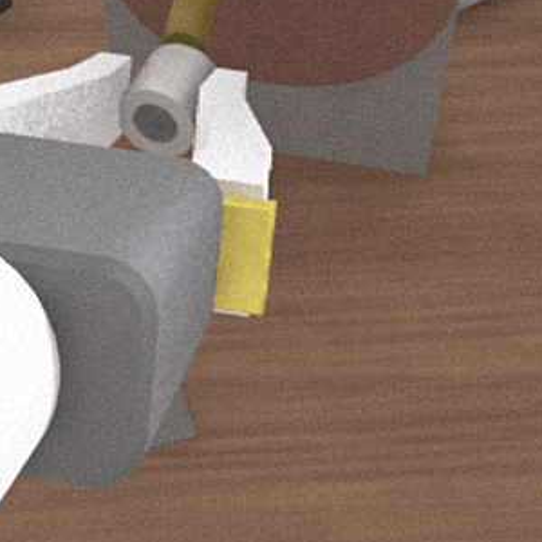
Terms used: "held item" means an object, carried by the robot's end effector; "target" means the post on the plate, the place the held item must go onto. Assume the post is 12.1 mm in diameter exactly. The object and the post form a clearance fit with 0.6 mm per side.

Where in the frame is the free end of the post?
[183, 44]
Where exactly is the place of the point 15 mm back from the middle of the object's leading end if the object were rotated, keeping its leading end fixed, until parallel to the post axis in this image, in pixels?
[174, 118]
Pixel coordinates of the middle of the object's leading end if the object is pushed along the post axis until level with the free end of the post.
[192, 50]
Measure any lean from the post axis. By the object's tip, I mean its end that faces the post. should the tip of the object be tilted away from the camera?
no
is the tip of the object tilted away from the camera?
yes
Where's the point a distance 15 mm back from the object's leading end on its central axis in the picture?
[164, 109]
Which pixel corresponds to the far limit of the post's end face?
[180, 55]
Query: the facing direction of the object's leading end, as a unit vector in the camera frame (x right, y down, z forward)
[0.32, -0.61, 0.73]
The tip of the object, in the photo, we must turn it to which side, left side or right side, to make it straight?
left
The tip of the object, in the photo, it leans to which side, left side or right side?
right
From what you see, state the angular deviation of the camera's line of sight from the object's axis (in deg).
43
